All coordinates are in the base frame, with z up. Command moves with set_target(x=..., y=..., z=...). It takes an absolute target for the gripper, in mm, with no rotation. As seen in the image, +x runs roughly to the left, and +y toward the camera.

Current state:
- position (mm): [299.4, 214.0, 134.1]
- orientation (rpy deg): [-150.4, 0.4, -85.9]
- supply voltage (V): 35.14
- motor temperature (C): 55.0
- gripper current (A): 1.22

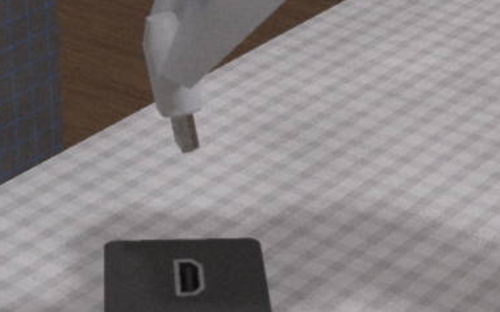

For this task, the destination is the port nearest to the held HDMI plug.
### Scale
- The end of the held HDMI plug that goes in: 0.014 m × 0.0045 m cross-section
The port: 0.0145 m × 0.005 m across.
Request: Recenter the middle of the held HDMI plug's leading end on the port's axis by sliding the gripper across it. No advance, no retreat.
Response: set_target(x=299.0, y=214.9, z=134.1)
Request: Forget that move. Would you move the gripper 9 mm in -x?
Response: set_target(x=290.4, y=214.0, z=134.1)
